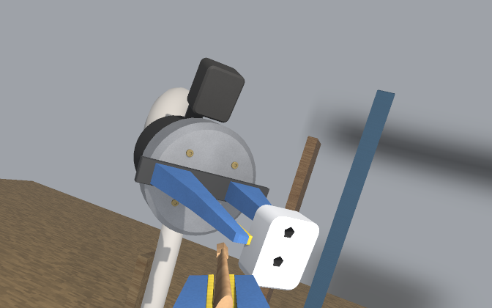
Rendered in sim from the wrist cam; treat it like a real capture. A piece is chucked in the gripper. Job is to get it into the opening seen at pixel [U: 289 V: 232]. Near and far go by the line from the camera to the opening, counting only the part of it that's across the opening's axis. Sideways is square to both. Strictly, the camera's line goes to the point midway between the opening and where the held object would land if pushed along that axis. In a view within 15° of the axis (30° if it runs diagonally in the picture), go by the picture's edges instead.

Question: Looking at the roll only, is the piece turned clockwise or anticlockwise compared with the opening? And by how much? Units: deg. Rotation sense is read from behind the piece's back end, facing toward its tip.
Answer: clockwise, 2.4 deg
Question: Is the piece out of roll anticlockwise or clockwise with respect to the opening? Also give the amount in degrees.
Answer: clockwise, 2.4 deg
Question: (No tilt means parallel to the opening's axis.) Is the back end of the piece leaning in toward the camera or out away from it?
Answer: toward
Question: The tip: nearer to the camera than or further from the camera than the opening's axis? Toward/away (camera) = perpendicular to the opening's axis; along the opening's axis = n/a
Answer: nearer
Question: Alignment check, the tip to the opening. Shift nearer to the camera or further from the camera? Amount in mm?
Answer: further, 20 mm
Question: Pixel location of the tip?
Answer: x=221, y=247
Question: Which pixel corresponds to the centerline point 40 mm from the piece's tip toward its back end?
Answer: x=222, y=294
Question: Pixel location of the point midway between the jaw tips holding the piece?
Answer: x=221, y=279
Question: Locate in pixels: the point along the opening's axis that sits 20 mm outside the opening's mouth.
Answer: x=314, y=252
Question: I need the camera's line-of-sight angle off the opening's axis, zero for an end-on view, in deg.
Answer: 38.0 deg
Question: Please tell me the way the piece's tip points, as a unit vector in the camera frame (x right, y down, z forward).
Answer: [-0.02, -0.28, 0.96]
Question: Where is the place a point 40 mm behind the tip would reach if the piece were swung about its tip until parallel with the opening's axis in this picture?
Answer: x=264, y=300
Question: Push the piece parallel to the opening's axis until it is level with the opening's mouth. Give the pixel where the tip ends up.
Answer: x=221, y=246
